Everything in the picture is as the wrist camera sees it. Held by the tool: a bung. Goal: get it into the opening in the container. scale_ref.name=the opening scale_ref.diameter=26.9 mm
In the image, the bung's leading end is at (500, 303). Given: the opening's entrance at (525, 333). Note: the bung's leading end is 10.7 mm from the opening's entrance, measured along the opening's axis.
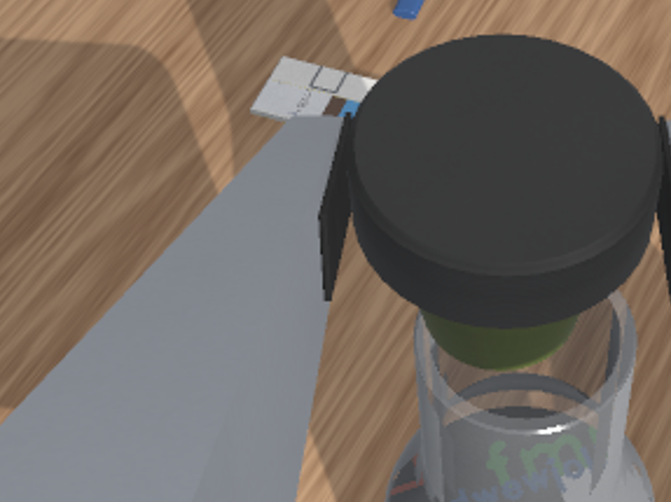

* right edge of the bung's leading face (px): (578, 305)
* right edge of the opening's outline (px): (621, 335)
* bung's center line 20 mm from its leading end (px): (503, 211)
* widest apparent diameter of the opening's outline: 192 px
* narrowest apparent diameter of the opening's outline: 162 px
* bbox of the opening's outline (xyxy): [429, 256, 621, 418]
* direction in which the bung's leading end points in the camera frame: [-0.03, 0.64, 0.77]
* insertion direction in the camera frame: [-0.01, 0.64, 0.77]
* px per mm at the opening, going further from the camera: 6.0
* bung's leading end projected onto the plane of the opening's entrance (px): (499, 346)

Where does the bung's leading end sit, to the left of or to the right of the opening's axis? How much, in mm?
3.5 mm left

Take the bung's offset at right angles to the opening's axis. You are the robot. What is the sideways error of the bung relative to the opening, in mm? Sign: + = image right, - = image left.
-3.5 mm

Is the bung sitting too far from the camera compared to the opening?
No

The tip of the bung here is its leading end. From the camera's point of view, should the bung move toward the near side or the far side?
Toward the far side.
